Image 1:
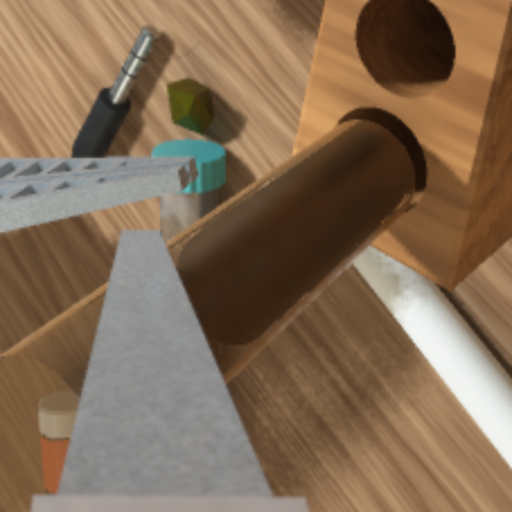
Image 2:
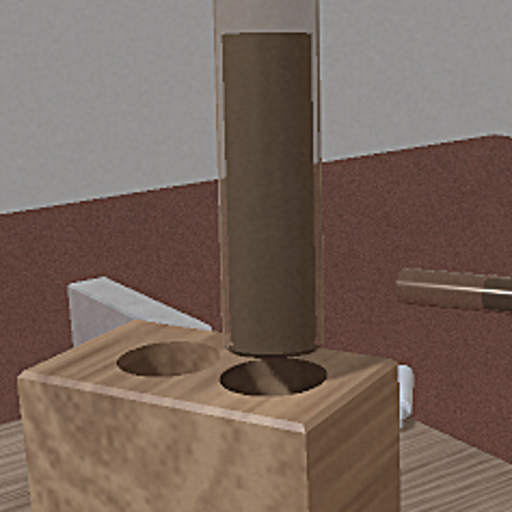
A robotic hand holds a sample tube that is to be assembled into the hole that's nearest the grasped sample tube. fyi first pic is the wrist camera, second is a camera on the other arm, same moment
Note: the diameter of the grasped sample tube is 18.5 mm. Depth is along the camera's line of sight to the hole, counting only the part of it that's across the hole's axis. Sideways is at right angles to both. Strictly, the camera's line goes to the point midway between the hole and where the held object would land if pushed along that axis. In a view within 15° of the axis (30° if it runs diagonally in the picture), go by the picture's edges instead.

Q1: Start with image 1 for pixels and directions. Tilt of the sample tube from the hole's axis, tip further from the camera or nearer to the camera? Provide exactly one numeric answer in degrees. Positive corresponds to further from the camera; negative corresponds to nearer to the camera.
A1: 5.7
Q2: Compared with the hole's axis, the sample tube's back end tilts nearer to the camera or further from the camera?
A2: Nearer
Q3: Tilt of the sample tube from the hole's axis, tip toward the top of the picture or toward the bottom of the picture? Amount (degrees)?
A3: Up, 3.4 deg
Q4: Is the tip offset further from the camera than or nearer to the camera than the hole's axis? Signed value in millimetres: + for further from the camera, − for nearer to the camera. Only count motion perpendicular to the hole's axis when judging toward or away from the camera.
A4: -0.7
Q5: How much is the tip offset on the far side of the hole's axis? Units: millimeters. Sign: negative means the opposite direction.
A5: -0.7
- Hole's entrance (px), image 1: [377, 161]
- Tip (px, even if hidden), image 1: [368, 169]
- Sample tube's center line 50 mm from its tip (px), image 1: [243, 271]
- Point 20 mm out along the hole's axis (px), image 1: [323, 193]
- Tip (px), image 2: [273, 348]
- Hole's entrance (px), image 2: [273, 376]
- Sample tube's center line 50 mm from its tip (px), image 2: [267, 70]
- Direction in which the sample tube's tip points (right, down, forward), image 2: [0.01, 0.99, 0.17]
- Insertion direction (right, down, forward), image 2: [0.03, 0.96, 0.28]
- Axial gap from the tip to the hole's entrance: 5.2 mm
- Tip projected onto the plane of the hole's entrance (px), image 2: [274, 374]
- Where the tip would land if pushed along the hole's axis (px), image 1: [381, 161]
